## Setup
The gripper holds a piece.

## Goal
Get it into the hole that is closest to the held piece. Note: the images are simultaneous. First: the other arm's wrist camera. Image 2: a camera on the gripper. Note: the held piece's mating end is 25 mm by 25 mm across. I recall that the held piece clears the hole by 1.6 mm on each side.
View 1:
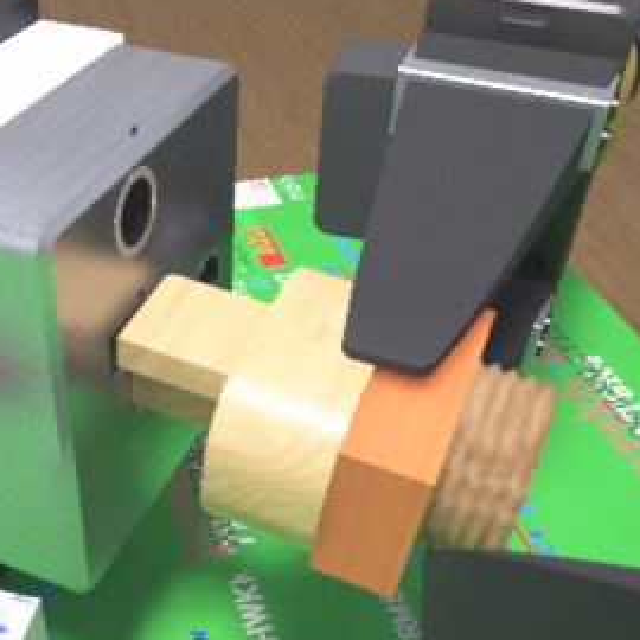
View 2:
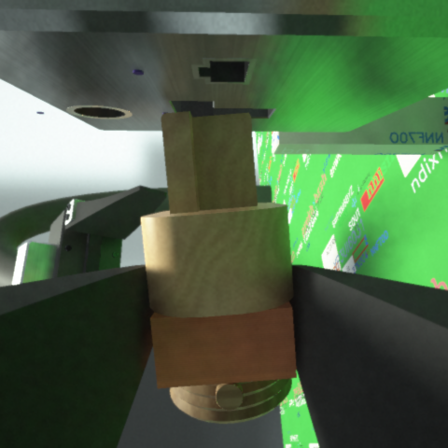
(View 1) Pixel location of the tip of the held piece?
[141, 348]

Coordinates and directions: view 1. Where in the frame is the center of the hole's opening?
[142, 356]

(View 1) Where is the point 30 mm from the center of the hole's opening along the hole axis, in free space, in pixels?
[265, 391]

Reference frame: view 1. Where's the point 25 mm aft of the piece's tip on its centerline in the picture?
[245, 383]

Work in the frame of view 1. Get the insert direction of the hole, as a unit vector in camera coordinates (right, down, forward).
[-0.91, -0.28, 0.31]

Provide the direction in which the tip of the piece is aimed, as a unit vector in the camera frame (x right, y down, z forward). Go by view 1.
[-0.91, -0.33, 0.24]

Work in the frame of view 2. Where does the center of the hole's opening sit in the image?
[224, 113]

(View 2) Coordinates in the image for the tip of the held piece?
[209, 119]

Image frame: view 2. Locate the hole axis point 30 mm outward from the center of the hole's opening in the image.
[224, 214]

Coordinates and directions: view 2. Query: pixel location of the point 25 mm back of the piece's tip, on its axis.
[215, 201]

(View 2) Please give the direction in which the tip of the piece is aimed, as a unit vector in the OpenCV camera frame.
[-0.08, -0.99, -0.09]

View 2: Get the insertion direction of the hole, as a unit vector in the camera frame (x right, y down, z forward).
[0.00, -0.99, -0.11]

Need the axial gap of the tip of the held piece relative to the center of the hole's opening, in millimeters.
1

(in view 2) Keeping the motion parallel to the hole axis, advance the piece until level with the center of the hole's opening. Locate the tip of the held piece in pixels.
[209, 115]

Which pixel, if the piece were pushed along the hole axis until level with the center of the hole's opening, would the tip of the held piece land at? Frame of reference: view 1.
[136, 346]

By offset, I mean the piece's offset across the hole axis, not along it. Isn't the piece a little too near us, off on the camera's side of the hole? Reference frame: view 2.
No

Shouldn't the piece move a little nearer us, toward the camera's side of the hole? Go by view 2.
Yes

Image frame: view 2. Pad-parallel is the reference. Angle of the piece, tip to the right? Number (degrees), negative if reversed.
-5

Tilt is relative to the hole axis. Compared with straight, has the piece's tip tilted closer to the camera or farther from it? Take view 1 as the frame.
Closer to the camera.

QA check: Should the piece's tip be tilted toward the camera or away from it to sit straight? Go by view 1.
The tip should be tilted 4° away from the camera.
